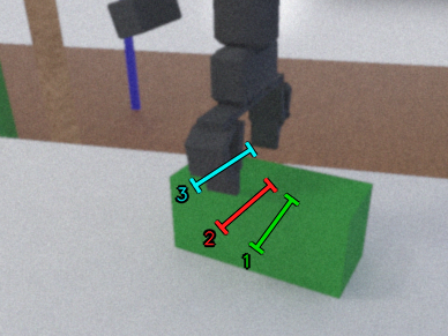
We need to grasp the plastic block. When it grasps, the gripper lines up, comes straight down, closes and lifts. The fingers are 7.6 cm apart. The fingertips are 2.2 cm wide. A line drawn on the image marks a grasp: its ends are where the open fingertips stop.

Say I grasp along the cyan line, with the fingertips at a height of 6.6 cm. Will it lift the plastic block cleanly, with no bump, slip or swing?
No.
